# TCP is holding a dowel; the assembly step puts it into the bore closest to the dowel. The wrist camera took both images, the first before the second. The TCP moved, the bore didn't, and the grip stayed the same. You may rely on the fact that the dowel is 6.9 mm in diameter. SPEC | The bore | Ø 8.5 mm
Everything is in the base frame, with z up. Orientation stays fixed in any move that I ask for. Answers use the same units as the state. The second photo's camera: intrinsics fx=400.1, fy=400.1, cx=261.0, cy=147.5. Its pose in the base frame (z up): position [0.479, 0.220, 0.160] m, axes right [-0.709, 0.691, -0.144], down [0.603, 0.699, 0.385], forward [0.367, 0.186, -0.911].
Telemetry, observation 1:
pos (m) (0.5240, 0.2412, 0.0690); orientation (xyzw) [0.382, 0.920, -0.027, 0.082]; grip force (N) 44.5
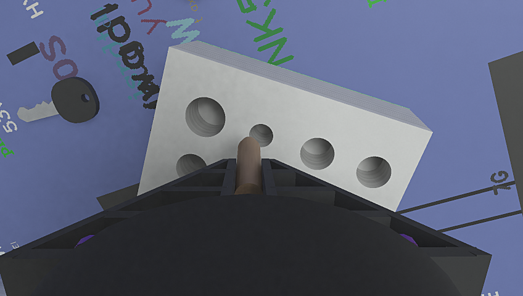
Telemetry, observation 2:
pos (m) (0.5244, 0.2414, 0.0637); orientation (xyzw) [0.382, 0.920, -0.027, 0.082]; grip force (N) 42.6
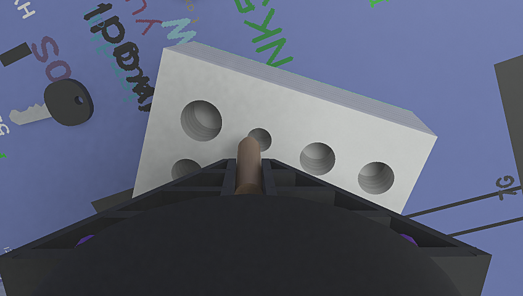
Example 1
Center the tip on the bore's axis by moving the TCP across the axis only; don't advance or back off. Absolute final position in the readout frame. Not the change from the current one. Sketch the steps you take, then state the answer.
Now at (0.5244, 0.2414, 0.0637)
Move by (-0.0003, 0.0027, 0.0001)
x: 0.5244 - 0.0003 = 0.5241
y: 0.2414 + 0.0027 = 0.2441
z: 0.0637 + 0.0001 = 0.0638
Answer: (0.5241, 0.2441, 0.0638)
